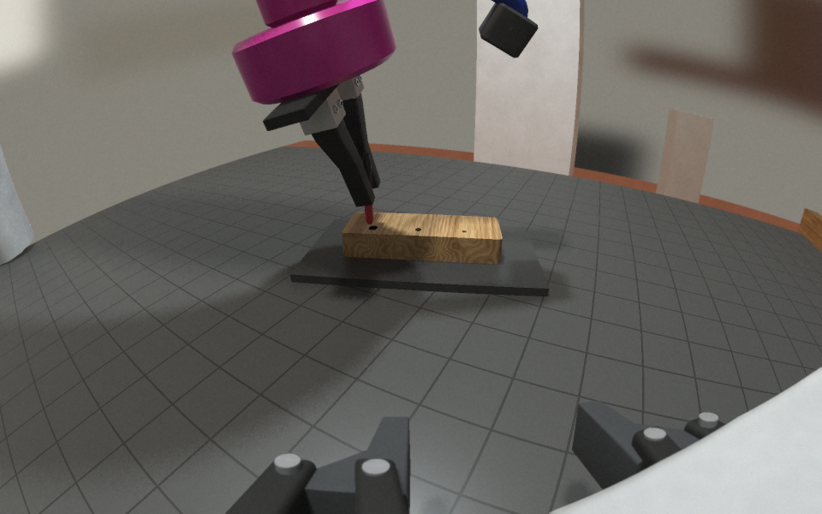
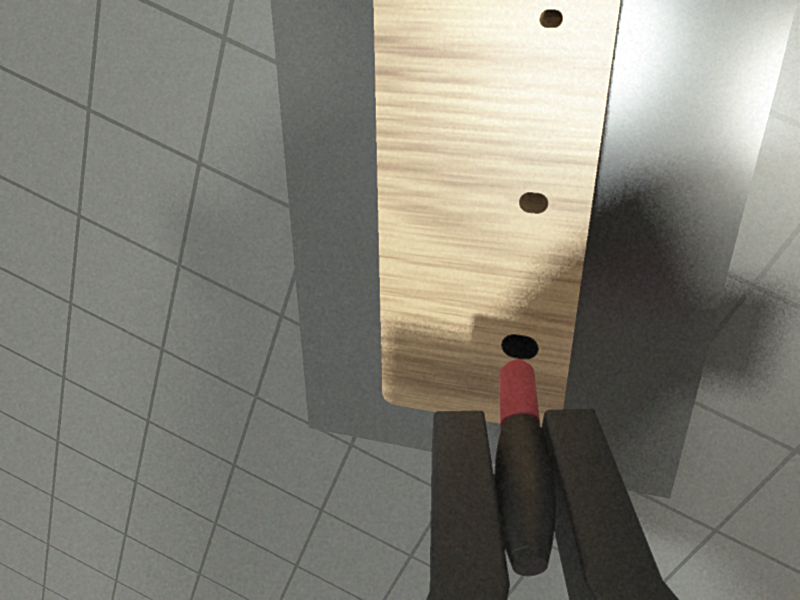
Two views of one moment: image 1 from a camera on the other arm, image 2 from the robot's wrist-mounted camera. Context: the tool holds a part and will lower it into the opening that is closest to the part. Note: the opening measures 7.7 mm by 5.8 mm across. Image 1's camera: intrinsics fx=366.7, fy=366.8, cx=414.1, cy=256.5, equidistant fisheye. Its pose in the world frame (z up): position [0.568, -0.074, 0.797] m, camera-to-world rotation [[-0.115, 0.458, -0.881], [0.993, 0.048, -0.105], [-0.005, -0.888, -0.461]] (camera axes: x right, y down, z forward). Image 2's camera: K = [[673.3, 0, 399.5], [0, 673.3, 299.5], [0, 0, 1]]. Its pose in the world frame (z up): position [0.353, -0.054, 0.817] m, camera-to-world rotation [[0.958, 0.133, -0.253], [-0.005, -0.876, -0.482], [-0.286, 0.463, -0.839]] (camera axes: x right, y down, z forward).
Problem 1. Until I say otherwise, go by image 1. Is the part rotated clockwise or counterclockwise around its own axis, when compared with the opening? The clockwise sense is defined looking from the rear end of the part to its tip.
counterclockwise

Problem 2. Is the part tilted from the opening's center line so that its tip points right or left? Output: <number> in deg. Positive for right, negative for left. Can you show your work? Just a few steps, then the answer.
Tip at (369, 223)
50 mm back along its center line: (365, 154)
If it were straight, that would be at (365, 150)
The difference has a component of 0.1 px left
At about 1.6 px/mm, that's 0.1 / 1.6 = 0.1 mm
Its rear end leans asin(0.1 / 50) = 0° that way
Answer: 0

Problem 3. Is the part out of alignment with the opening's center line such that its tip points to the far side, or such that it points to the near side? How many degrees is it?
10° to the far side

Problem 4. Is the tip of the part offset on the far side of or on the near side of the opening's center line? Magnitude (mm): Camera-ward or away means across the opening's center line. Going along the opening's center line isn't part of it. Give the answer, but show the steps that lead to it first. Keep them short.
Image 1: tip at (369, 223), opening at (373, 227)
Image 2: tip at (516, 365), opening at (519, 346)
Let g be the gap along the axis, d the offset away from image 1's camera, and s the offset to the right in image 1
s ≈ -2.3 mm
In image 1 it looks 3.4 mm out along the axis: 0.92 g + 0.39 d = 3.4
In image 2 it looks 0.2 mm across the axis (right is positive): -0.93 d - 0.37 s = 0.2
Solving: g = 3.4 mm, d = 0.7 mm
Answer: 0.7 mm to the far side

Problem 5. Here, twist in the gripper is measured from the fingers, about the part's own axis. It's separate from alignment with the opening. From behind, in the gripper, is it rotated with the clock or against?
against

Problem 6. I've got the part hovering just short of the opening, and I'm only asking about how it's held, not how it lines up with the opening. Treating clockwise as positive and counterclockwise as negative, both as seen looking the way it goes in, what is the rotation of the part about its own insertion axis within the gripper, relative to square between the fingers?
-21°
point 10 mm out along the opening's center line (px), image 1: (372, 214)
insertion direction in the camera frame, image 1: [0.01, 0.89, 0.46]
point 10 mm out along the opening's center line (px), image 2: (512, 374)
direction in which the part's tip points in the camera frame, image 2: [0.12, -0.44, 0.89]
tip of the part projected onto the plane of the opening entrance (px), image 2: (518, 356)
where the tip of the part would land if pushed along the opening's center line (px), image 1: (369, 227)
